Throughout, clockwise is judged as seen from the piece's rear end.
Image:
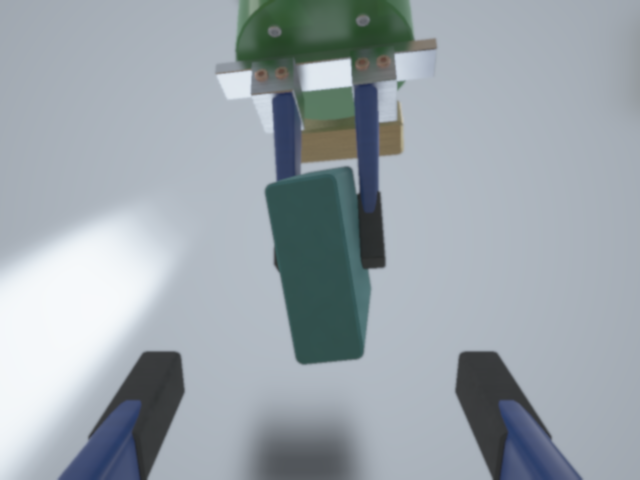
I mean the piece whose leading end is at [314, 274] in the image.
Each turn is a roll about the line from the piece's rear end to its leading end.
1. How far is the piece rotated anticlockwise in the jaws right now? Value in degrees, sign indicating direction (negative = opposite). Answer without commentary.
-4
